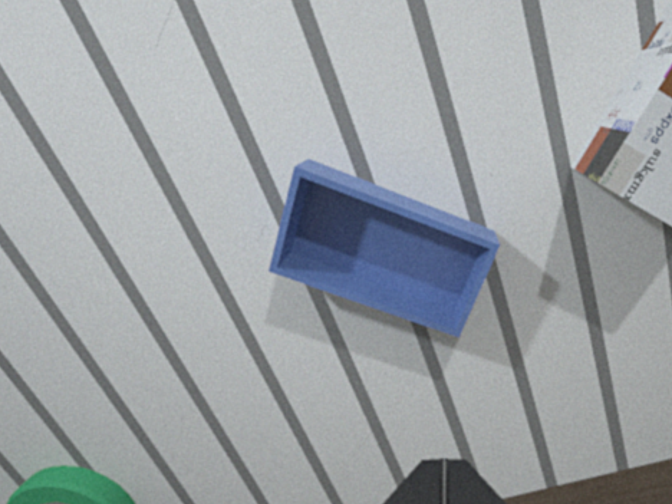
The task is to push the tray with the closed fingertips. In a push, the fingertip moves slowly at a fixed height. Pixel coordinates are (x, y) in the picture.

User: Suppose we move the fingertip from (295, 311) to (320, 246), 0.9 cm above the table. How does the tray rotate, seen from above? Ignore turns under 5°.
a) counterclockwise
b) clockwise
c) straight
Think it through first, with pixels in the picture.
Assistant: In the picture, it goes mostly up.
The center of mass is at (386, 248).
The push's line passes left of the center of mass.
Pushing up, left of the center of mass, turns it clockwise.
Answer: b
